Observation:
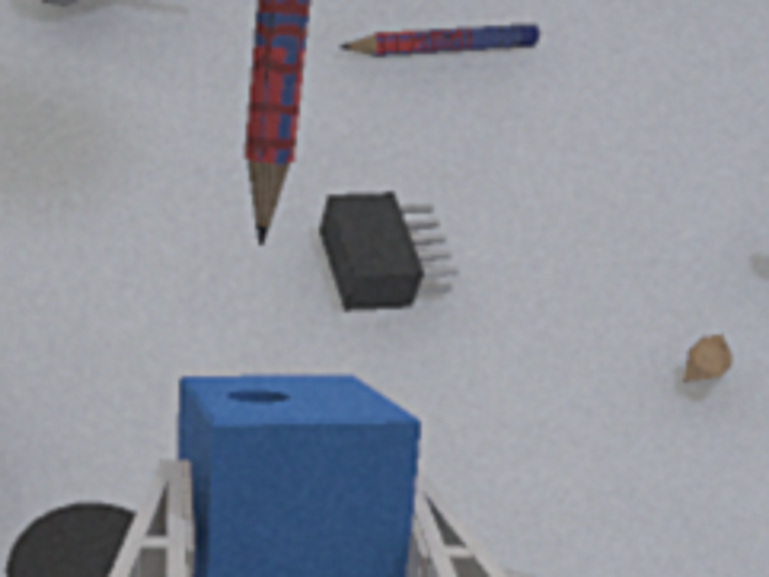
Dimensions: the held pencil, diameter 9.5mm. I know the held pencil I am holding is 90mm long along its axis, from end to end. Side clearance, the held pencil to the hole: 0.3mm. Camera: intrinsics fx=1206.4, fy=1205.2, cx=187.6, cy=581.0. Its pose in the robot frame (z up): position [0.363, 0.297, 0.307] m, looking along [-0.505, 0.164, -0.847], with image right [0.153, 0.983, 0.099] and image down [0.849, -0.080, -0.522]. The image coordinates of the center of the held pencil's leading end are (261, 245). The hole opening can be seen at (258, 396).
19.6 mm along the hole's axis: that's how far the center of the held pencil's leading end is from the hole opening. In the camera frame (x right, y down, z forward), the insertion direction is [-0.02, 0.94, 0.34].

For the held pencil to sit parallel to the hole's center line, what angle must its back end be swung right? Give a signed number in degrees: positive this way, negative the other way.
-3

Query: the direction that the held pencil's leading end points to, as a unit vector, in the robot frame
[0.54, -0.07, -0.84]

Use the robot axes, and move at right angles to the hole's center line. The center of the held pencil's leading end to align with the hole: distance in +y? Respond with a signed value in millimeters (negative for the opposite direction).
-10

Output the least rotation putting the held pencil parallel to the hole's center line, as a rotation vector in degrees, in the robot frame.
[1, -6, 1]

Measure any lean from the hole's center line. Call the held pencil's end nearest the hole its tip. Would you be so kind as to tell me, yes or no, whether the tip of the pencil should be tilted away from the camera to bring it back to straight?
No

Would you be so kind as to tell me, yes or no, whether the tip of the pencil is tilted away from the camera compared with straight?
Yes

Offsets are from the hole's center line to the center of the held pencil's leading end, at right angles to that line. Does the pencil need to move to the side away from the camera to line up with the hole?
No

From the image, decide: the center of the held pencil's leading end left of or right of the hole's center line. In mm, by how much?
0 mm

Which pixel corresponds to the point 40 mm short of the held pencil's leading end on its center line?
(283, 9)

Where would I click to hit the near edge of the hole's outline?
(257, 402)

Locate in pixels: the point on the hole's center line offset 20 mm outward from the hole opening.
(263, 265)

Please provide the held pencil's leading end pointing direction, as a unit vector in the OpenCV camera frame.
[-0.07, 0.90, 0.42]

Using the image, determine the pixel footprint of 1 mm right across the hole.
6.4

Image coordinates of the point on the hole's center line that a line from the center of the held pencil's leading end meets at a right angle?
(262, 268)

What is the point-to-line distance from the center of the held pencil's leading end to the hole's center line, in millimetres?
45 mm
